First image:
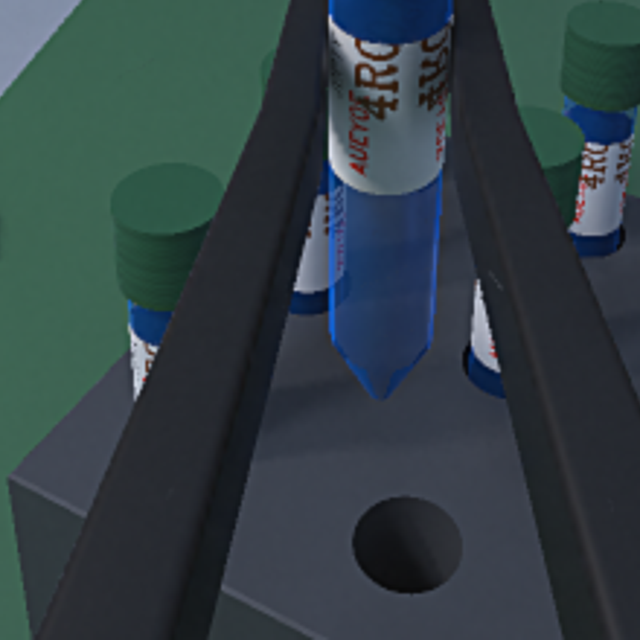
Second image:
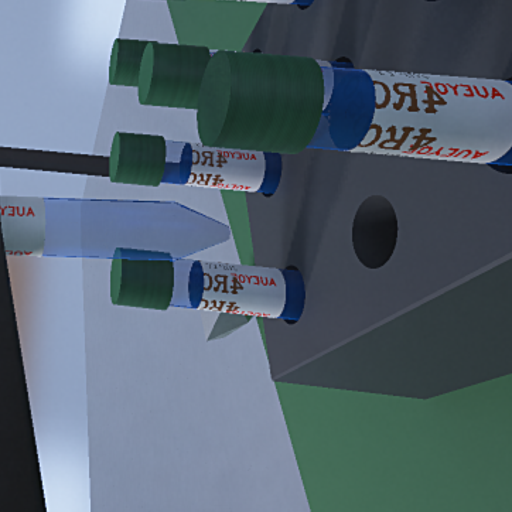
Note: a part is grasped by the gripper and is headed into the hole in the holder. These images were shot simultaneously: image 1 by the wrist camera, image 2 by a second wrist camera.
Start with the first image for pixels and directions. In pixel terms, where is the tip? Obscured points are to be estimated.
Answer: (380, 389)
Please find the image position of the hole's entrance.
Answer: (407, 543)
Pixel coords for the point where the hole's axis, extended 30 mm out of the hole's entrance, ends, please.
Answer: (415, 400)
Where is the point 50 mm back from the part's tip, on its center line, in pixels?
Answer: (387, 119)
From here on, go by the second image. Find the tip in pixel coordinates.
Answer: (227, 232)
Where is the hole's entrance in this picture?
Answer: (373, 231)
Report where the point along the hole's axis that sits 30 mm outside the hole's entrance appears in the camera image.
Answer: (238, 218)
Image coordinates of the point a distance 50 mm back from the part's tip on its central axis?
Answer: (17, 225)
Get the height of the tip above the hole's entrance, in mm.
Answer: 31.0 mm
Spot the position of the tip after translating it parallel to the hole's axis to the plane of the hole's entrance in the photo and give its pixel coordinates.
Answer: (362, 246)
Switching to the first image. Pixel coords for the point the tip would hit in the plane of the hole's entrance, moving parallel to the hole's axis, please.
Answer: (374, 537)
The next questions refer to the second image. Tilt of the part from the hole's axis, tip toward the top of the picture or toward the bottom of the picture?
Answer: Up
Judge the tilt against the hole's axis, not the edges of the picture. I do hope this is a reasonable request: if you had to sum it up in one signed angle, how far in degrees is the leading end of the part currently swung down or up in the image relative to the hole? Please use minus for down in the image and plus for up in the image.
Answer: +4°
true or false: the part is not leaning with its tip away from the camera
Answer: false
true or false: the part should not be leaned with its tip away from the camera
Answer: true
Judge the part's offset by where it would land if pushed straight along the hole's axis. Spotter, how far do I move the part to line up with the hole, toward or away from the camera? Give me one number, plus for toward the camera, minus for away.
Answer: +3.6 mm
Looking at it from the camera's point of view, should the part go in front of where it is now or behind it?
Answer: front
